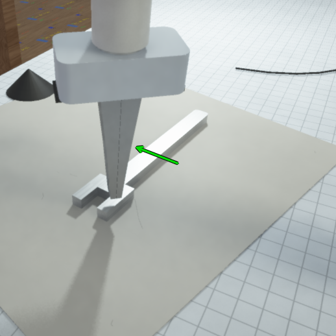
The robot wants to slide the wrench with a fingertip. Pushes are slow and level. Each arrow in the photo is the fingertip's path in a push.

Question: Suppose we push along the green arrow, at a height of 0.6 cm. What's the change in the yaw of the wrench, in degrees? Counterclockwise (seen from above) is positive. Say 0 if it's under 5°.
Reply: 22
